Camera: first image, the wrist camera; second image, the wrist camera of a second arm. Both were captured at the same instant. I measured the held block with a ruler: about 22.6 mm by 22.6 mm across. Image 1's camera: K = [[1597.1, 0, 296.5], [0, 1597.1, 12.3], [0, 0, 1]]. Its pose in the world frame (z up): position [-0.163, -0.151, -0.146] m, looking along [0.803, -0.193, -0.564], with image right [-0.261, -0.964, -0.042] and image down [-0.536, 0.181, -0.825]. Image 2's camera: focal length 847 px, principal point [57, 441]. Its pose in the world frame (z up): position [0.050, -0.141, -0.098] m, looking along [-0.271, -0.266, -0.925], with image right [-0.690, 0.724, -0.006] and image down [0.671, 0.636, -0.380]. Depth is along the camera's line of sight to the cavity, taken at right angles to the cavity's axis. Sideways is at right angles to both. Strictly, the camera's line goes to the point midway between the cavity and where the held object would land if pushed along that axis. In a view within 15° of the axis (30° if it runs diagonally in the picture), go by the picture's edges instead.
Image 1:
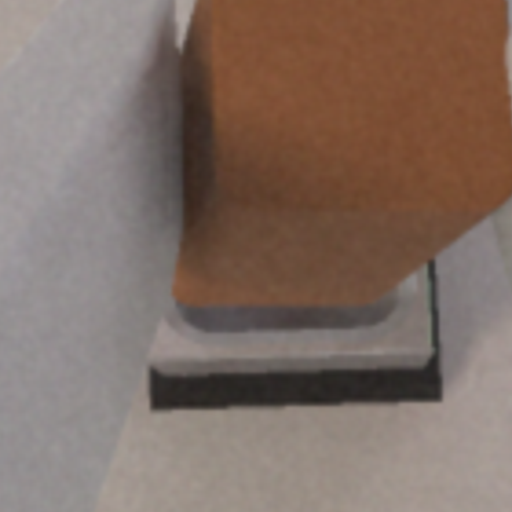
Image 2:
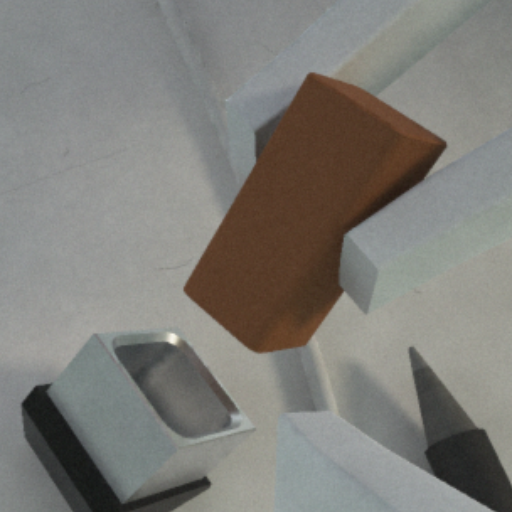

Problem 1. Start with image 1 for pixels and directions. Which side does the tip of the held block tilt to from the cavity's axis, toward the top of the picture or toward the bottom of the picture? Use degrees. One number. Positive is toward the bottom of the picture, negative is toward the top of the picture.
2
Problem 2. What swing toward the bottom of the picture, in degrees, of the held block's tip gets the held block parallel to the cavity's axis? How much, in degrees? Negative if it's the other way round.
-2
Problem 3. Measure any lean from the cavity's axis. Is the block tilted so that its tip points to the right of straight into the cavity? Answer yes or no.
no
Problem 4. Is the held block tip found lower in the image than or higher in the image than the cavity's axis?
Lower
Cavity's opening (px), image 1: [284, 213]
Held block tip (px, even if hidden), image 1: [276, 193]
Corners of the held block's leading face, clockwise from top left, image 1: [168, 88], [376, 91], [386, 300], [169, 302]
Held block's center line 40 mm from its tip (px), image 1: [349, 82]
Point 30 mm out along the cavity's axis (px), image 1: [273, 159]
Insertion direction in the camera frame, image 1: [0.03, 0.29, 0.96]
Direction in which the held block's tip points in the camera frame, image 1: [-0.15, 0.32, 0.93]
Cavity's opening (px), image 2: [178, 382]
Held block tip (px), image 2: [244, 317]
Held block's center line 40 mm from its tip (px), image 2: [358, 141]
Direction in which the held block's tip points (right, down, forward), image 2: [-0.40, 0.73, 0.55]
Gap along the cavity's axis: 21.0 mm
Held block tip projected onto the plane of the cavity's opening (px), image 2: [183, 381]
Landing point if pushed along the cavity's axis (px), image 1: [284, 228]
